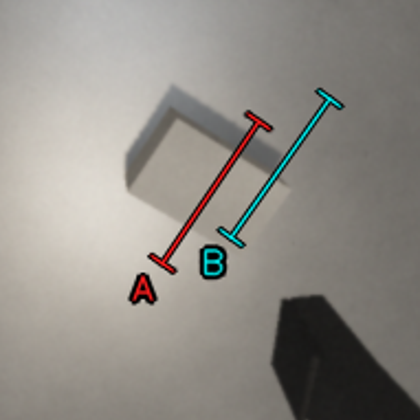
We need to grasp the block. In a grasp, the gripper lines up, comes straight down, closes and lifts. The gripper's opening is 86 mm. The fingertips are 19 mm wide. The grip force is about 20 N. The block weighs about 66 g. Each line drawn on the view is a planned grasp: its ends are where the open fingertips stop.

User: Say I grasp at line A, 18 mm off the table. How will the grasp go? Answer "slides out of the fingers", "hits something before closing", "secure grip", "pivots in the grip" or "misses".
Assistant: secure grip
